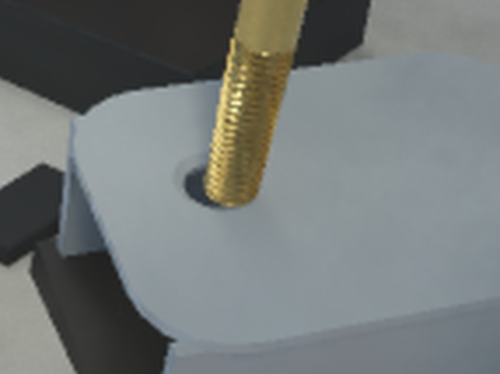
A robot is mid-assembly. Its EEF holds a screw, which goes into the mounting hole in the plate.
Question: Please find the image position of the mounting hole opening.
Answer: (214, 181)
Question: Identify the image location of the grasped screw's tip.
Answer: (231, 188)
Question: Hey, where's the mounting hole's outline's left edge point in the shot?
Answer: (184, 174)
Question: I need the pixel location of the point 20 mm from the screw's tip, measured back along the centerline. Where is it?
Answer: (251, 99)
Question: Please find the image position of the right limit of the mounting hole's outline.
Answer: (244, 188)
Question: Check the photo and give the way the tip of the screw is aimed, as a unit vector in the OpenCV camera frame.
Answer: [-0.04, 0.65, 0.76]
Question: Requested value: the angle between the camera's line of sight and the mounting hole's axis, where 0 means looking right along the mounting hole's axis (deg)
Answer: 47
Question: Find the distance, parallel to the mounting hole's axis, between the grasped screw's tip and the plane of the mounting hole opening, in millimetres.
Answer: 1.2 mm
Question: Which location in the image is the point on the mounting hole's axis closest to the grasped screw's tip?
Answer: (215, 176)
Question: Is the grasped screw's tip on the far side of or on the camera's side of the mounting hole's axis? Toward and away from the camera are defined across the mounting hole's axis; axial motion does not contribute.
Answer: camera's side
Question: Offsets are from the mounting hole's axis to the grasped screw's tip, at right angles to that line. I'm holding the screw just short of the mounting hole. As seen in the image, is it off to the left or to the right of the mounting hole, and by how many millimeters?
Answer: To the right, 3.2 mm
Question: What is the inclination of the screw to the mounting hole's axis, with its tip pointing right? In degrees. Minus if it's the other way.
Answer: 1
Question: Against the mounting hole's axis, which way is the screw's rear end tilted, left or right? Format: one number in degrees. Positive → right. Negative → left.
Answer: -1
